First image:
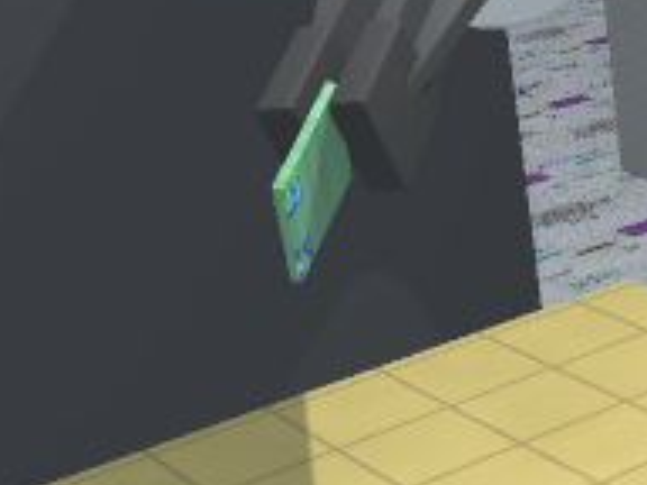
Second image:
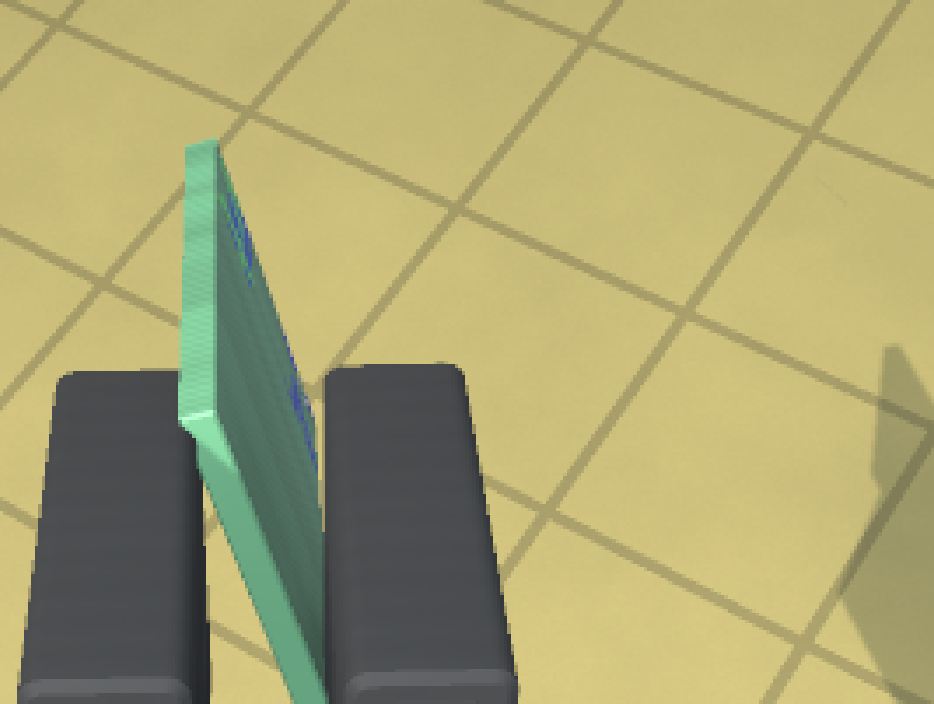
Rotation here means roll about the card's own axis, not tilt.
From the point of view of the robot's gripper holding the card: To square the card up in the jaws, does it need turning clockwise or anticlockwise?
clockwise
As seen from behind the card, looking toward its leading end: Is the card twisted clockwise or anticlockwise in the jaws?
anticlockwise
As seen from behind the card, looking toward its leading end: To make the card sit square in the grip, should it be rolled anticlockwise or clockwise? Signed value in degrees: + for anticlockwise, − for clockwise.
-15.8
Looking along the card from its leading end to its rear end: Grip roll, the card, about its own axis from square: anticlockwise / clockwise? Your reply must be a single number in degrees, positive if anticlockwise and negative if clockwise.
-15.8
